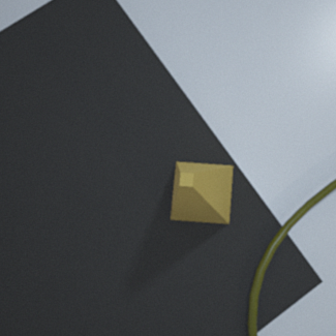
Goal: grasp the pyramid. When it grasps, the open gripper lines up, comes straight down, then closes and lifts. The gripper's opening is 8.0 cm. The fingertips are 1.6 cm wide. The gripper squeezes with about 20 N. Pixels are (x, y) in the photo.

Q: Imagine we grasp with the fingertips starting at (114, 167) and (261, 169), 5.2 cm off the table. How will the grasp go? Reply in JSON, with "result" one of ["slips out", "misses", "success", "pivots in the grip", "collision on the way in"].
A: {"result": "success"}
